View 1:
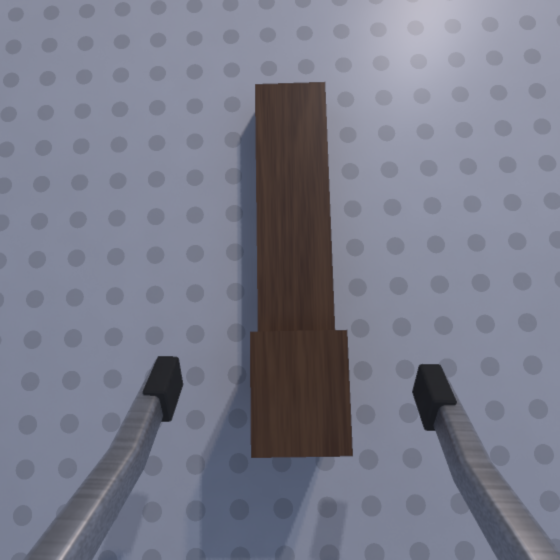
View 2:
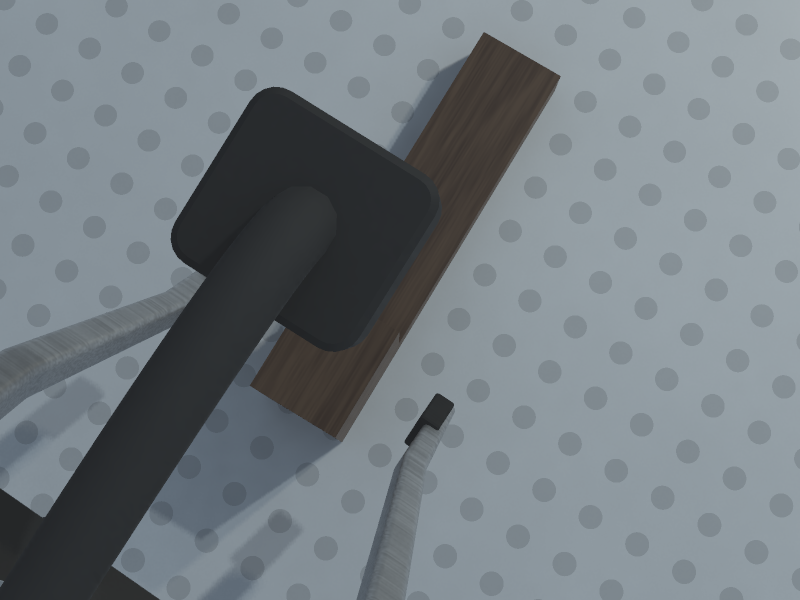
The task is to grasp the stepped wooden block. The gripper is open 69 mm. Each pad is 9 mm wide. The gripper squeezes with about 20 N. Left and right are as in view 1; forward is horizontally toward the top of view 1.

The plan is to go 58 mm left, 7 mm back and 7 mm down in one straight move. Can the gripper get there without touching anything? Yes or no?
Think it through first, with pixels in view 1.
Path of the gripper's tip: [297, 374] to [113, 394]
Height above the table: 51 mm to 44 mm
After 19 mm, a finger hits the stepped wooden block at [349, 407].
Answer: No
